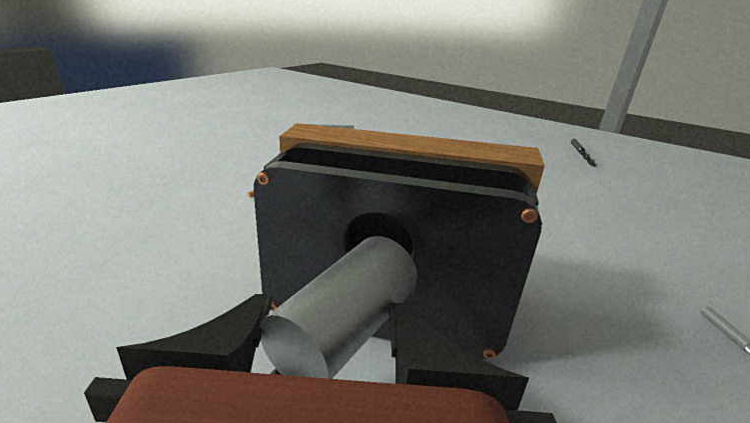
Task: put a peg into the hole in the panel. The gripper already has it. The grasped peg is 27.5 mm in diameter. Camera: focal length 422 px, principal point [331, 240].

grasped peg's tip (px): [385, 268]
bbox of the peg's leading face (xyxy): [356, 236, 417, 298]
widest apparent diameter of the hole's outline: 70 px
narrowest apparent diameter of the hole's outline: 59 px
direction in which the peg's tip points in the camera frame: [0.59, -0.42, 0.69]
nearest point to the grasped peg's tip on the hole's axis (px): [371, 259]
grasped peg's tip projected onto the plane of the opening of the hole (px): [390, 253]
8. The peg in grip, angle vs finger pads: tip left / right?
right
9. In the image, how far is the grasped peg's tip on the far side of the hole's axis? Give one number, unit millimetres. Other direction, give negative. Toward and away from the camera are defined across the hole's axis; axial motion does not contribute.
1
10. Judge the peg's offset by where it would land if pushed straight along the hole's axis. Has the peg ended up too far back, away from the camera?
Yes
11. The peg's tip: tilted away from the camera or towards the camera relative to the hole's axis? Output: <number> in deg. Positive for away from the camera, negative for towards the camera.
-6
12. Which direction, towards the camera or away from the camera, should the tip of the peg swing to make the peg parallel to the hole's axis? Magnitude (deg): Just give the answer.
away, 6°
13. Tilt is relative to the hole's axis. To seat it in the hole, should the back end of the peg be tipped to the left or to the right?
right
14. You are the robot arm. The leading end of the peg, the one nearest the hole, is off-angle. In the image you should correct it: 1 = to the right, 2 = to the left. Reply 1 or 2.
2
